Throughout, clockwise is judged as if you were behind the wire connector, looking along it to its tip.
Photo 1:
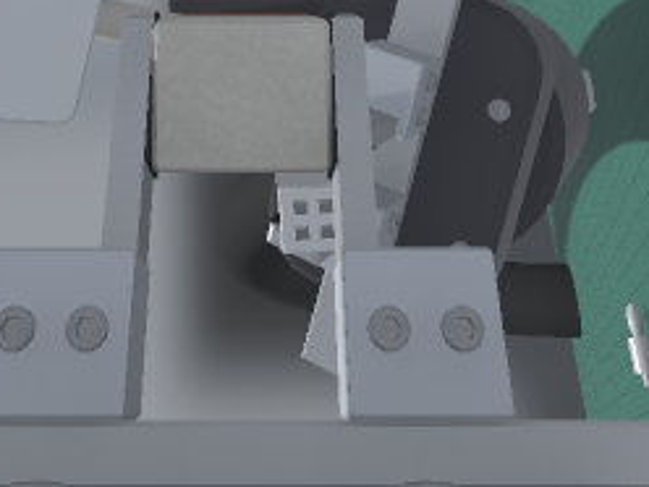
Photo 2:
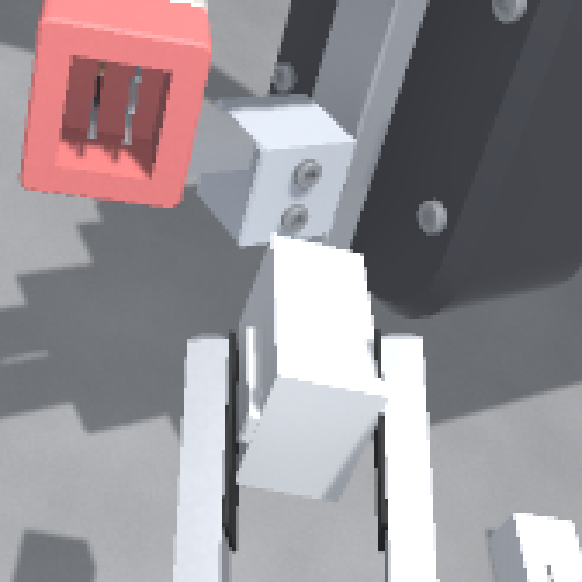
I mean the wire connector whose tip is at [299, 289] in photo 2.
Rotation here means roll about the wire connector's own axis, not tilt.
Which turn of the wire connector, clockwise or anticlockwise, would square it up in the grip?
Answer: anticlockwise
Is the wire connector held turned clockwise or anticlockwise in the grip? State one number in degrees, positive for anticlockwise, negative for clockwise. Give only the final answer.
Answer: -19
